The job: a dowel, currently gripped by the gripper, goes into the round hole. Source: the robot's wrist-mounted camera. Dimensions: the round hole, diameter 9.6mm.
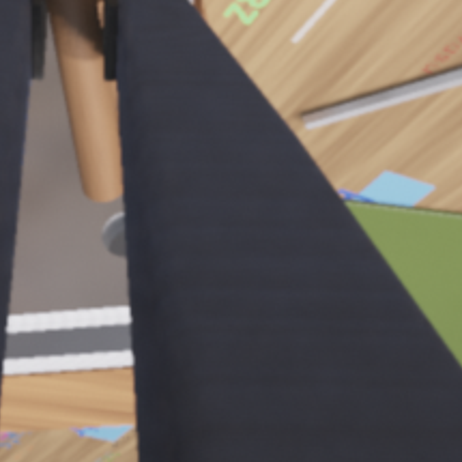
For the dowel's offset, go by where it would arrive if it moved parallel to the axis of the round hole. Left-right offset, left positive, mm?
0.9 mm

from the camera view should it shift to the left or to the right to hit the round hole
to the right

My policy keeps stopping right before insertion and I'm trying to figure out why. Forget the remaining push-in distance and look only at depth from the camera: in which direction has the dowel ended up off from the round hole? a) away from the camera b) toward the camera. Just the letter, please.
b

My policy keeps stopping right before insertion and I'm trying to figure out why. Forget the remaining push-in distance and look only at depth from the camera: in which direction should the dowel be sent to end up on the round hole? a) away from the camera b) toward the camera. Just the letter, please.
a

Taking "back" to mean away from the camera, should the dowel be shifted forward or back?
back

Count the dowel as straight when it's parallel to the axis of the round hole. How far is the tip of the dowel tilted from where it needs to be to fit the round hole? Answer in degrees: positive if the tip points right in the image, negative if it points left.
-7°

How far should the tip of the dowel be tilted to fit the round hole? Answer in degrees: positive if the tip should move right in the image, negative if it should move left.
+7°

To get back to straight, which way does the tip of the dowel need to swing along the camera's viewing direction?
Away from the camera
